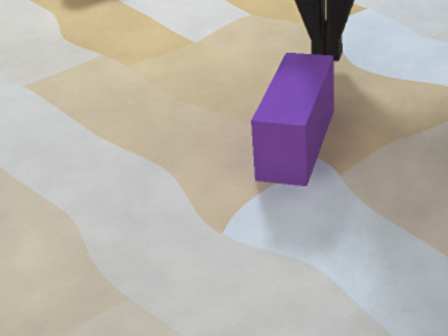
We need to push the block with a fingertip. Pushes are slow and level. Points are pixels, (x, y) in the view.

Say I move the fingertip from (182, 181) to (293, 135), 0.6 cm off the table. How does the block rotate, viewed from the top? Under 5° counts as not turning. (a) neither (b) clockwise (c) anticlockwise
c
